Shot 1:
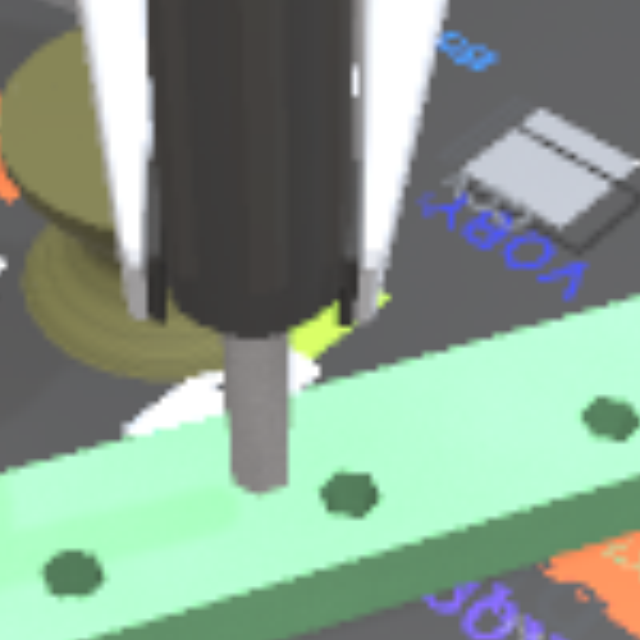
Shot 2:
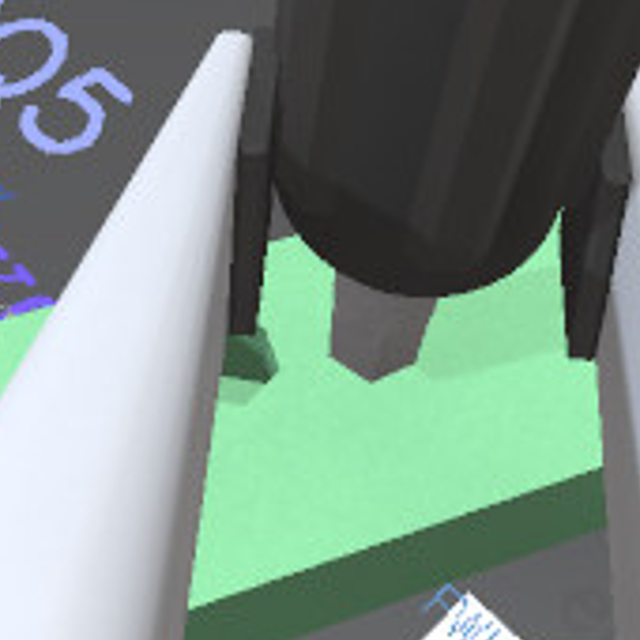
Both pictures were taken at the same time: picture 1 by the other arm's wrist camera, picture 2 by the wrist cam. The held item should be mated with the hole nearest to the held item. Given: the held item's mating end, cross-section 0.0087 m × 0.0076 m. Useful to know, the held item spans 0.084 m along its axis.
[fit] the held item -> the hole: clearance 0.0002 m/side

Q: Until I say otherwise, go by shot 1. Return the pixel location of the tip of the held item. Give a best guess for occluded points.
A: (260, 477)
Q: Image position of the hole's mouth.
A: (349, 494)
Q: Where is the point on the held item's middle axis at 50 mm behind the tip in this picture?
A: (251, 164)
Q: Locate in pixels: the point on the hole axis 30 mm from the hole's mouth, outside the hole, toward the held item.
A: (369, 342)
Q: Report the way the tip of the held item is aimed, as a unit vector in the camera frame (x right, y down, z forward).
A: [0.07, 0.69, 0.72]
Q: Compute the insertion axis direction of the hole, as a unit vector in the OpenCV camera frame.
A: [0.02, 0.60, 0.80]
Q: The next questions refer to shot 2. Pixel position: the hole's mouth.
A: (229, 361)
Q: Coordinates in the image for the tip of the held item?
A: (373, 338)
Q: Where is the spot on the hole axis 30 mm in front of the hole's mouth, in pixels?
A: (223, 166)
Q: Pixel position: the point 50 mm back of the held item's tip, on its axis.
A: (452, 40)
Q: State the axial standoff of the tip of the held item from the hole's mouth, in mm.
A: 4 mm
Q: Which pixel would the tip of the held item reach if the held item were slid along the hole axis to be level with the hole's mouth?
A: (371, 361)
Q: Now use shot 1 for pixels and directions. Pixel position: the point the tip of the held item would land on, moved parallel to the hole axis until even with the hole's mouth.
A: (259, 495)
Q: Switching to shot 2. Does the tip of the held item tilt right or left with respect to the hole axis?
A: Left
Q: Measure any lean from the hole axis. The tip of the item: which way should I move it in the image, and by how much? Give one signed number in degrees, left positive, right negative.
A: -3°
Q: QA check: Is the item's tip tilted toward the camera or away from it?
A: The tip is tilted 7° away from the camera.
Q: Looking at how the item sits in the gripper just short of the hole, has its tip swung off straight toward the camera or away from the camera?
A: Its tip has swung 7° away from the camera.
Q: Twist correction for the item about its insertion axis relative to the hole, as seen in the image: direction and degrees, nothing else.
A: counterclockwise 23°
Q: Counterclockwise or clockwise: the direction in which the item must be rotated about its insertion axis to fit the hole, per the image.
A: counterclockwise
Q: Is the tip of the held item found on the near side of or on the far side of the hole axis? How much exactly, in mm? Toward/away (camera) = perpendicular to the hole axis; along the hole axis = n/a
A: 0 mm
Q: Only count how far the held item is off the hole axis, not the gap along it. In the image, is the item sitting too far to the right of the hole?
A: Yes
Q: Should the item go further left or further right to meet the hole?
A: left
